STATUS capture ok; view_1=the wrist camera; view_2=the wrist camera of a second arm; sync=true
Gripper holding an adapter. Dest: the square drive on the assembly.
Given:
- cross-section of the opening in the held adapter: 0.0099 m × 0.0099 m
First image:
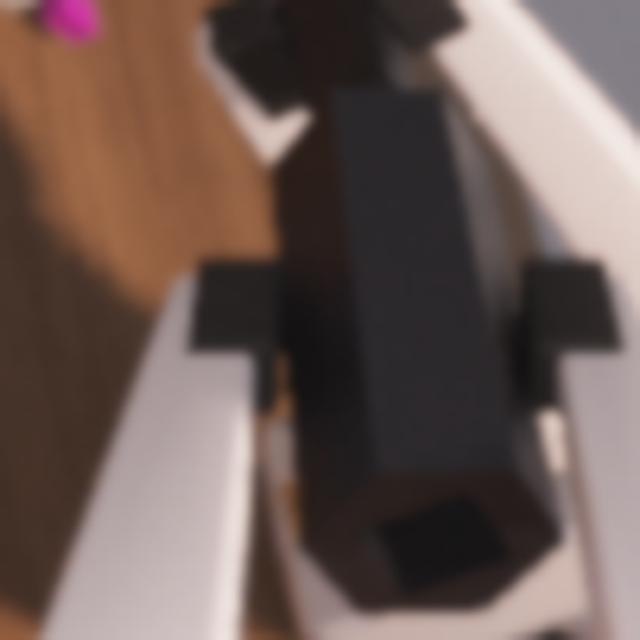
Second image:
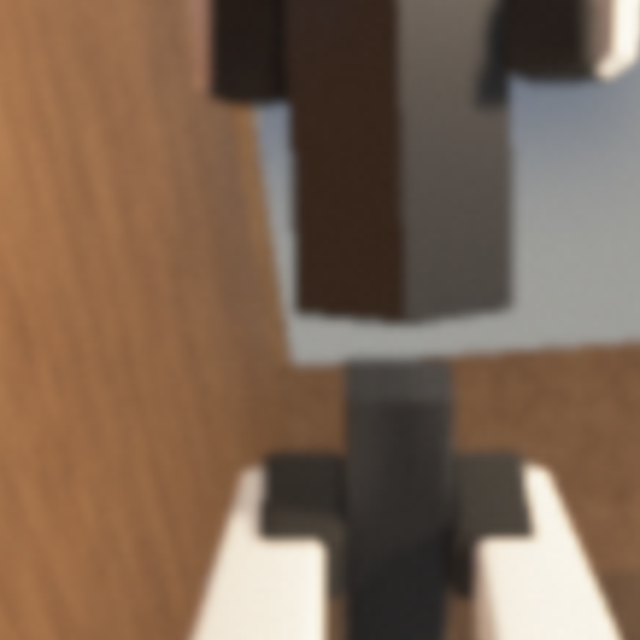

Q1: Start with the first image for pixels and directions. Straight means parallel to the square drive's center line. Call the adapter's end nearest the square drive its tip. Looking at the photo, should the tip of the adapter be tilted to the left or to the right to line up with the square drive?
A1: To the left.

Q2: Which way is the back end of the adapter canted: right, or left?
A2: It's canted left.

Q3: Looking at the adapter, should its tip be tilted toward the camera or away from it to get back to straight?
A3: toward

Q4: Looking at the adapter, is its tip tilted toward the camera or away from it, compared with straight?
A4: away
